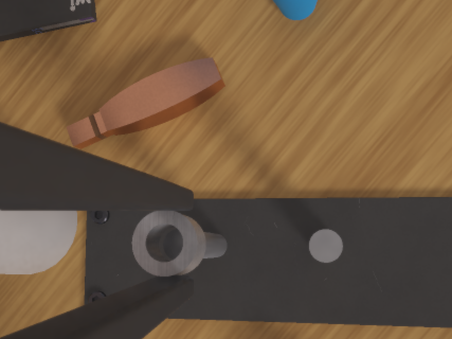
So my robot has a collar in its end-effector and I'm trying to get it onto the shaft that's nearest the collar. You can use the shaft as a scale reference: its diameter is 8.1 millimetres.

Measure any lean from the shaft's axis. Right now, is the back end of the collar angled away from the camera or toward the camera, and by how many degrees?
Toward the camera, 3 degrees
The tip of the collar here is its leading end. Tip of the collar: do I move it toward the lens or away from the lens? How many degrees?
Toward the lens, 3°
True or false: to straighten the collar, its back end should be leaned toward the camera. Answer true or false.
false
